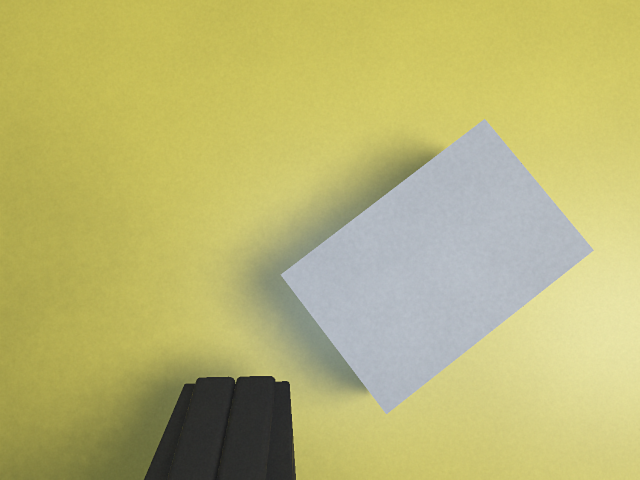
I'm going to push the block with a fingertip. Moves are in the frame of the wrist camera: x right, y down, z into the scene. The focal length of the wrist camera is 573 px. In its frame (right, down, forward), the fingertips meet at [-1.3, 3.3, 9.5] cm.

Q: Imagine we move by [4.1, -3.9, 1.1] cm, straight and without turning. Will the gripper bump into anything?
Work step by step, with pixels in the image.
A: Path of the gripper's tip: [243, 438] to [469, 204]
Height above the table: 1.0 cm to 0.3 cm
After 1.0 cm, a finger hits the block at [332, 336].
Answer: Yes

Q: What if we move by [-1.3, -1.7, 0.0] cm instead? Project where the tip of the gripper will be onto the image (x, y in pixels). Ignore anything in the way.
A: [166, 336]

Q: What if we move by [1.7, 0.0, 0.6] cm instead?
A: [346, 427]
